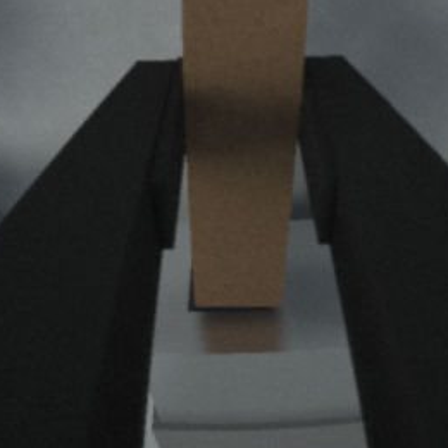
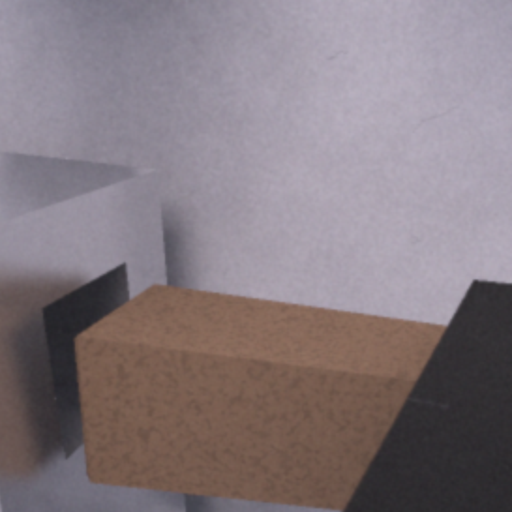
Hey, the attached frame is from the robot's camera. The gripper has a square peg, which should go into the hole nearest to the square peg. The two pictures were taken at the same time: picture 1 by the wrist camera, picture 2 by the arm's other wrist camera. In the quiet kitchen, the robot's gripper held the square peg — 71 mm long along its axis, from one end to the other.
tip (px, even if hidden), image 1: (237, 277)
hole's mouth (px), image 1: (229, 281)
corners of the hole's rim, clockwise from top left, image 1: (192, 253), (267, 252), (271, 310), (187, 312)
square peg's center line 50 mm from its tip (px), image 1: (241, 88)
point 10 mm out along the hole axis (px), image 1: (227, 252)
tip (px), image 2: (117, 377)
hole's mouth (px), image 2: (97, 355)
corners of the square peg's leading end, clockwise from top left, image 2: (74, 338), (146, 289), (151, 406), (86, 473)
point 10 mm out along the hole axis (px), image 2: (180, 363)
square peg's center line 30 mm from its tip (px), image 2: (362, 408)
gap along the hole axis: 0.0029 m
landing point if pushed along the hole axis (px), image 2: (93, 374)
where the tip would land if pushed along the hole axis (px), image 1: (238, 285)
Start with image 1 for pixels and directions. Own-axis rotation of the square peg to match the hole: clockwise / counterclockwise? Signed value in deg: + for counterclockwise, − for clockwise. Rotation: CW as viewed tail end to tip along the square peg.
0
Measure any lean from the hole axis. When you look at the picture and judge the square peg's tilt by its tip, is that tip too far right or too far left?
The tip is too far left.
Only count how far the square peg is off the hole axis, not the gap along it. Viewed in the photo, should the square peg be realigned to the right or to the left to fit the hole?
Left
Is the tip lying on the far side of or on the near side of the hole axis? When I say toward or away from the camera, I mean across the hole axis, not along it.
near side
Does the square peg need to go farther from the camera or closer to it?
Farther from the camera, by 1.6 mm.
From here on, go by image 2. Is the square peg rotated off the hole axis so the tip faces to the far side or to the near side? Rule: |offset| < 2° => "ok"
ok
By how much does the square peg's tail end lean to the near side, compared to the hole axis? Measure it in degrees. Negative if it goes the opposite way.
-1
